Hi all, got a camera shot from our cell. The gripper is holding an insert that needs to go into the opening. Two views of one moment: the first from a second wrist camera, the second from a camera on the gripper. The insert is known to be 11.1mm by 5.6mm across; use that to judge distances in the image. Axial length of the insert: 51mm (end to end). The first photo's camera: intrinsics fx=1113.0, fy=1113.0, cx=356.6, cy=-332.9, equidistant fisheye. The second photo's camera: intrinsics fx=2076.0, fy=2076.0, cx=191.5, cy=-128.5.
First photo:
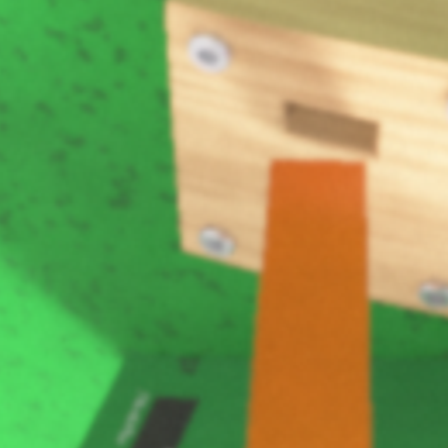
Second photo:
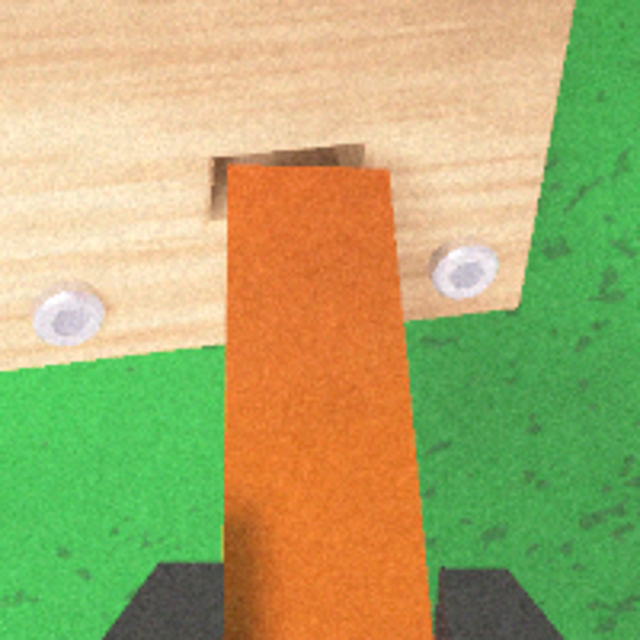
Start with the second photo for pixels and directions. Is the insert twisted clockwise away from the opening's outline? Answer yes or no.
No

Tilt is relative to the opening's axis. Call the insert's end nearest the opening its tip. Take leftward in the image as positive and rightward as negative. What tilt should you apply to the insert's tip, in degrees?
14°

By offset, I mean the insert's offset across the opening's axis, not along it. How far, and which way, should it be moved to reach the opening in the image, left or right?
1.0 mm left

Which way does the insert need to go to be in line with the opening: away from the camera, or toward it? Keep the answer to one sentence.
It needs to go away from the camera.

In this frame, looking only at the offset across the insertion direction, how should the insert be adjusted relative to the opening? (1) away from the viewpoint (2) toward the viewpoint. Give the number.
1

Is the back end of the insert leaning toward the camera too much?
Yes

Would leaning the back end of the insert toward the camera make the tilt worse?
Yes
